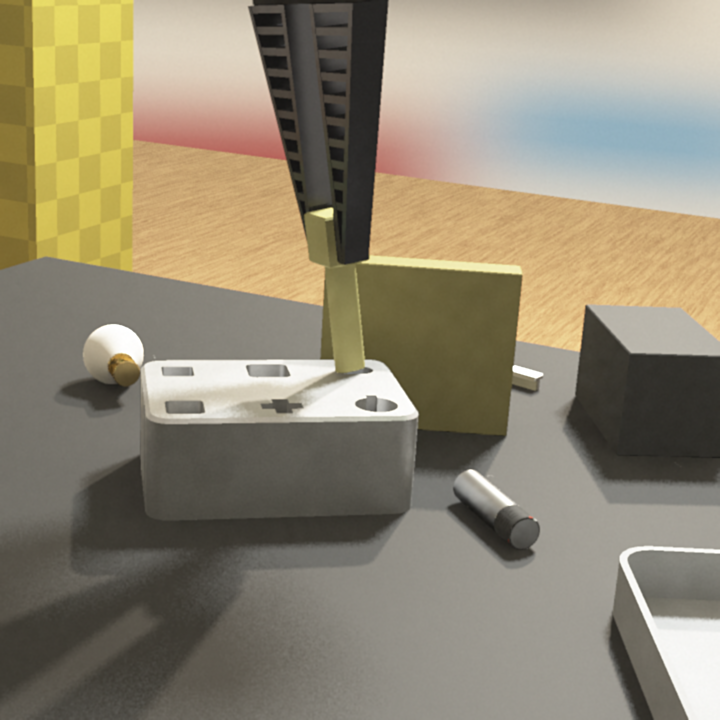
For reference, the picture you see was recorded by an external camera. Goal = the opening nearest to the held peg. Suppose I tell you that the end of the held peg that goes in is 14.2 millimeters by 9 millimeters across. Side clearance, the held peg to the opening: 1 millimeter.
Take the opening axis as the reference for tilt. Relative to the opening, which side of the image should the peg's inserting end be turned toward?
Left
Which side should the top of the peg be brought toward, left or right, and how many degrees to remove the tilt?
Right, 9°
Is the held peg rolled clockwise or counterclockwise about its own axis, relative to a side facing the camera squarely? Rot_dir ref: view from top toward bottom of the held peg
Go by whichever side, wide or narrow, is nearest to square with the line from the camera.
Counterclockwise
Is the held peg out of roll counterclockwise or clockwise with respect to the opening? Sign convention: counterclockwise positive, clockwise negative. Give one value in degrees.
18
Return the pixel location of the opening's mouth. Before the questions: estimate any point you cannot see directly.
(355, 370)
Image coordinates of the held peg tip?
(350, 368)
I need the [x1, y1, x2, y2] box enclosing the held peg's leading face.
[335, 364, 365, 373]
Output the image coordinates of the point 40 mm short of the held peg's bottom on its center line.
(341, 282)
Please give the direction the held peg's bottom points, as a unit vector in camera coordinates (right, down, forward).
[0.09, 0.95, 0.30]
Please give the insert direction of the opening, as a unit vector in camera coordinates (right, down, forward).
[-0.06, 0.95, 0.31]
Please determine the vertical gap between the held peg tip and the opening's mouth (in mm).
1.1 mm
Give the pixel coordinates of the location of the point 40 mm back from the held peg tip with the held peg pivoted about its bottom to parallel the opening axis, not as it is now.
(355, 282)
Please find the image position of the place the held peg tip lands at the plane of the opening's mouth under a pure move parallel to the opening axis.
(350, 371)
